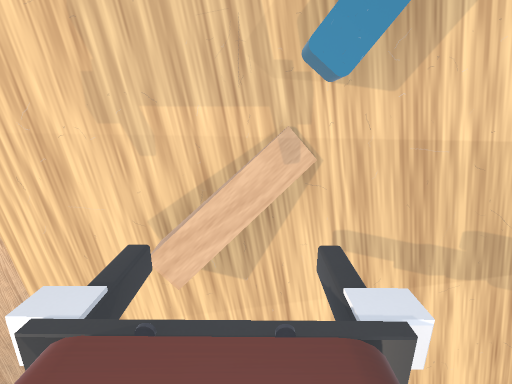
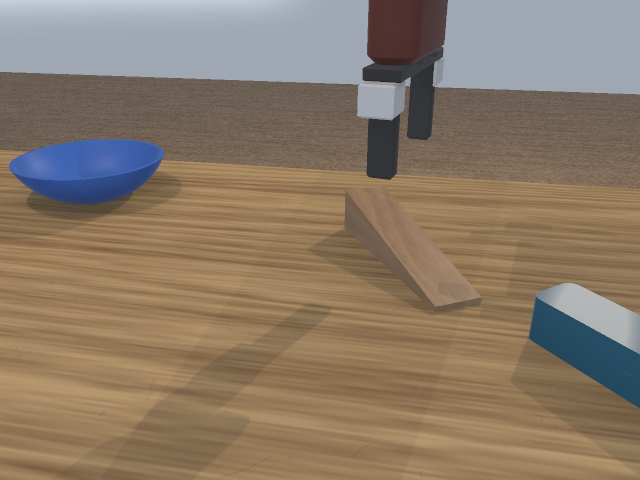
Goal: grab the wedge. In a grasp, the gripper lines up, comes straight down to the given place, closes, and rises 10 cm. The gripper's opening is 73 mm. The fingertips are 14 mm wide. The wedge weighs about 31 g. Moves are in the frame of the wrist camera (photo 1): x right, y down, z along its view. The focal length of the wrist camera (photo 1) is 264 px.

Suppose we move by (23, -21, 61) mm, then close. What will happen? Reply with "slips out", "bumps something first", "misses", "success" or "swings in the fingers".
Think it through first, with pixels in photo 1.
Open fingertips: (221, 202) and (329, 203)
Their height above the table: 3 mm
Way in: a finger hits the wedge at (204, 218).
Answer: bumps something first

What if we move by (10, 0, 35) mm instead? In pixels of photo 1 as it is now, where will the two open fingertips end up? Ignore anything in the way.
(192, 241) and (319, 242)

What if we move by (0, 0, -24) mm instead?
(126, 273) and (331, 274)
